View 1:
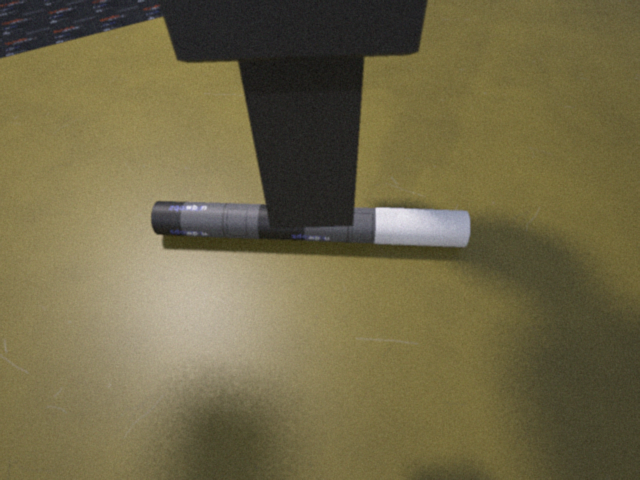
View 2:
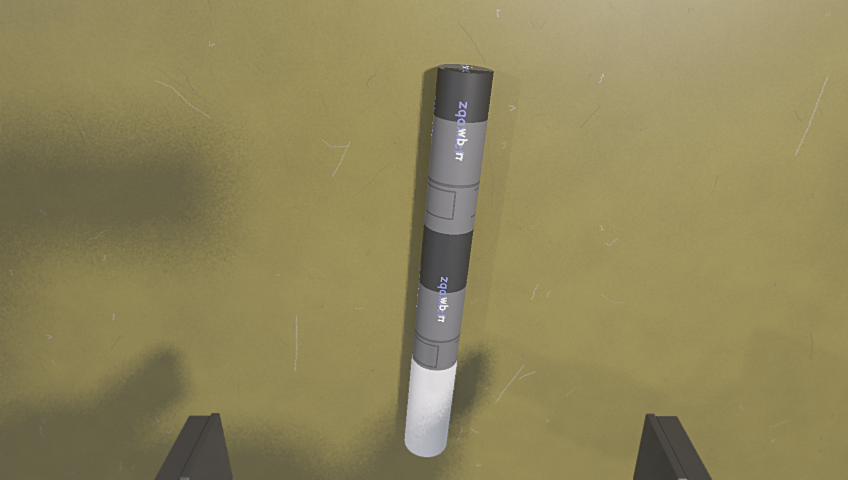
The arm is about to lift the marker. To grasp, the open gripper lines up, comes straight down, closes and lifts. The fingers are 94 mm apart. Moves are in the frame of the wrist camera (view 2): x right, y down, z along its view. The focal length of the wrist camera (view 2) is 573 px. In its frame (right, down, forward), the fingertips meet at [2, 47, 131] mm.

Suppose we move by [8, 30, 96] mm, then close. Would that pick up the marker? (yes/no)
yes

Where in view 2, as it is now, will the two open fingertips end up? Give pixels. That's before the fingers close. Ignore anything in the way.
[330, 434] and [567, 435]
